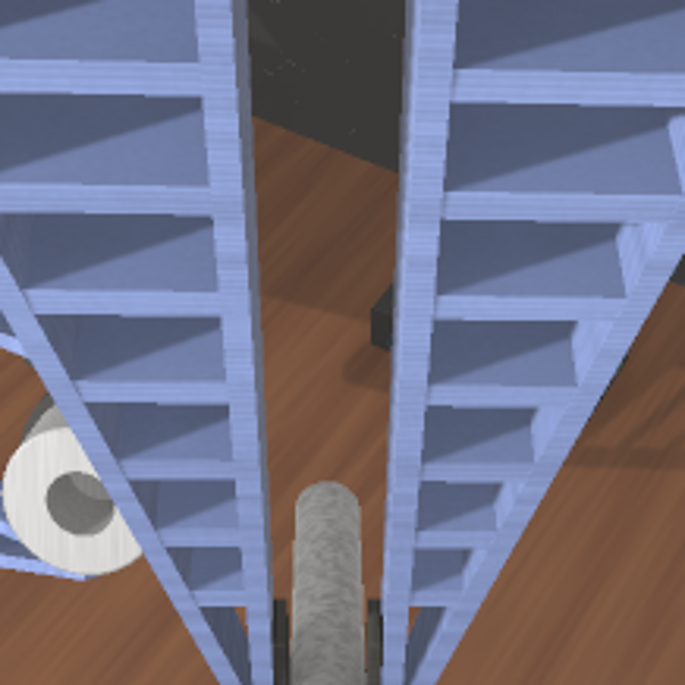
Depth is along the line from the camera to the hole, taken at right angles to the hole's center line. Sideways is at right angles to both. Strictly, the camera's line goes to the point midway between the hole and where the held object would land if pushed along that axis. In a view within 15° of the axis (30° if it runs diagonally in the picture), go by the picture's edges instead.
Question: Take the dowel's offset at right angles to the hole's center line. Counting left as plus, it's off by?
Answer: -30.9 mm
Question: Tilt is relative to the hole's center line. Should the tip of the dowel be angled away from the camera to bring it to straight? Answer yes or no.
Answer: yes
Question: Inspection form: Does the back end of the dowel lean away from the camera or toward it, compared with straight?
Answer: The back end leans 6° away from the camera.
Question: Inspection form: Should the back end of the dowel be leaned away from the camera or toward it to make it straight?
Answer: The back end should be leaned 6° toward the camera.
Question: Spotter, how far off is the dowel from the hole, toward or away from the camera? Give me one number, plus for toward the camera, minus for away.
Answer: +17.7 mm
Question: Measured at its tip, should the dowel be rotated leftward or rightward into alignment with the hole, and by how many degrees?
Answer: Rightward, 6°
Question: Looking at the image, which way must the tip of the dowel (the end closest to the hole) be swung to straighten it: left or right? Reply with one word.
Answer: right
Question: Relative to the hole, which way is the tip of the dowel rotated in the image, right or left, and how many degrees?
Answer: Left, 6 degrees
